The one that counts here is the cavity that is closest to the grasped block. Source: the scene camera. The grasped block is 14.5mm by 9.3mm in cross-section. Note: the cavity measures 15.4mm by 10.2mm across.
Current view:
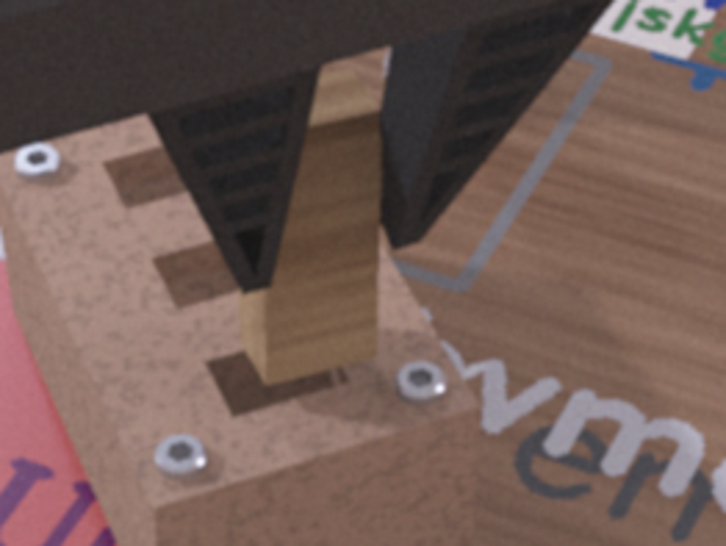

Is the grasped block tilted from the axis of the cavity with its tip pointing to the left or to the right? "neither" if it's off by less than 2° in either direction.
neither

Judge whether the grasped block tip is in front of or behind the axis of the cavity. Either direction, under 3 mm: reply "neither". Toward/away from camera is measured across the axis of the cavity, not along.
neither

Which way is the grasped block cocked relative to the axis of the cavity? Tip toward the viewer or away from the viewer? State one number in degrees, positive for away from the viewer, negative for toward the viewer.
-7

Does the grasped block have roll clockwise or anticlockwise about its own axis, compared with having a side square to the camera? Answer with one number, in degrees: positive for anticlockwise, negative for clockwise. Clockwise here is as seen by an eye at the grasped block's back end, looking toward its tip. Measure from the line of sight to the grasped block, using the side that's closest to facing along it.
21

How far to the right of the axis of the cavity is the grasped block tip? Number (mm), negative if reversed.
4.0

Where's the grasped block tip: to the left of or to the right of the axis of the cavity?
right

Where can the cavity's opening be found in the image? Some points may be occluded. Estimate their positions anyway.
(276, 372)

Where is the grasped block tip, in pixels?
(308, 349)

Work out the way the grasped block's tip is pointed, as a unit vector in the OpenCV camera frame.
[0.02, 0.72, 0.69]

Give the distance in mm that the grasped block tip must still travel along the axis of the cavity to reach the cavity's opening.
2.2 mm

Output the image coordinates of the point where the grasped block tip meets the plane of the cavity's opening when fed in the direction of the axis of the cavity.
(308, 361)

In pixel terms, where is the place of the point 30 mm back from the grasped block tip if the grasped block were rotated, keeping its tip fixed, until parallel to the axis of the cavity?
(302, 162)
